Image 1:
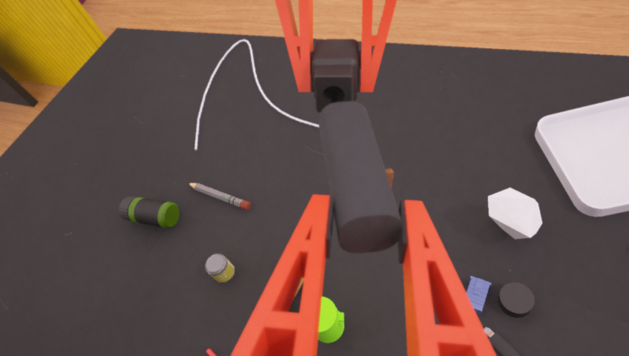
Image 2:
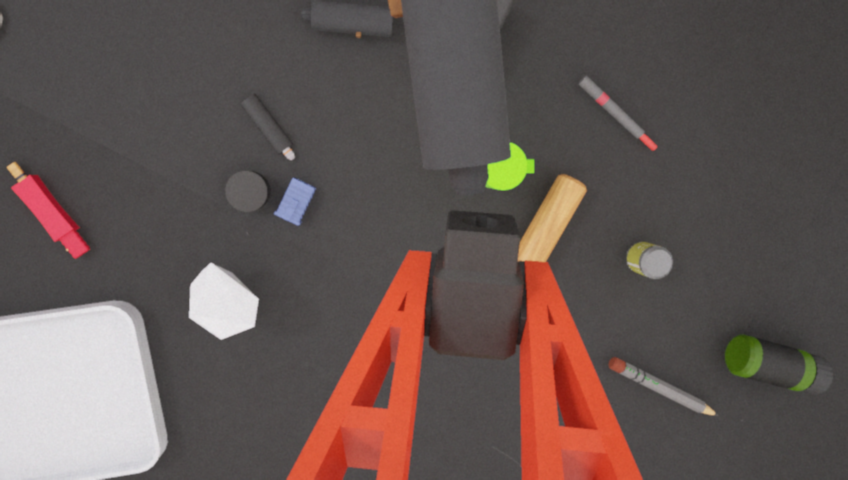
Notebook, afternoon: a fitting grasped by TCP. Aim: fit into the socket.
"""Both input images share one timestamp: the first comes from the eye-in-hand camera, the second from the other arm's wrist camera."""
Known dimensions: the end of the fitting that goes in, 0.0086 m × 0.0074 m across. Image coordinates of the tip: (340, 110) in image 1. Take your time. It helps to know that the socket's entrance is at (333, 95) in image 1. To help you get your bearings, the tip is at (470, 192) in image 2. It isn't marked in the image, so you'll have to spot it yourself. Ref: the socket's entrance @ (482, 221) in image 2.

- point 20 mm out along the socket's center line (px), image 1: (329, 132)
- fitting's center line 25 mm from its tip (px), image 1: (352, 159)
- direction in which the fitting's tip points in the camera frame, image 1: [-0.10, -0.71, 0.70]
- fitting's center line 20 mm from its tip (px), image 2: (458, 83)
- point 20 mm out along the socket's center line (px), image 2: (492, 112)
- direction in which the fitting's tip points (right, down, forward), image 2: [0.13, 0.95, 0.28]
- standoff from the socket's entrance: 5 mm
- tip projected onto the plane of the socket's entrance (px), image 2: (468, 217)
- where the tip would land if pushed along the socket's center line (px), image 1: (341, 101)

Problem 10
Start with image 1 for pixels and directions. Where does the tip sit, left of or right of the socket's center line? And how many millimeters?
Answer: right, 3 mm

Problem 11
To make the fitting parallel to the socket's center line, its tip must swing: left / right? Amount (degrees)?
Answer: right, 11°

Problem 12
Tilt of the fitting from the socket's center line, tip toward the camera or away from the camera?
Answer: away

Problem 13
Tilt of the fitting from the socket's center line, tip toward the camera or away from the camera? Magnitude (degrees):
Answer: away, 2°

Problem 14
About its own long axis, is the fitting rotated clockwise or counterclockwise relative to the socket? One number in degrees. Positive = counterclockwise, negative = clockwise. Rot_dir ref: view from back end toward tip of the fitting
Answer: -3

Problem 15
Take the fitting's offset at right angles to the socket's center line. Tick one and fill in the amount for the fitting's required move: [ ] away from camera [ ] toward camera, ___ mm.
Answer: Toward camera, 2 mm

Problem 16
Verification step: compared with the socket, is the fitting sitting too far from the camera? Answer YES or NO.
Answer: YES
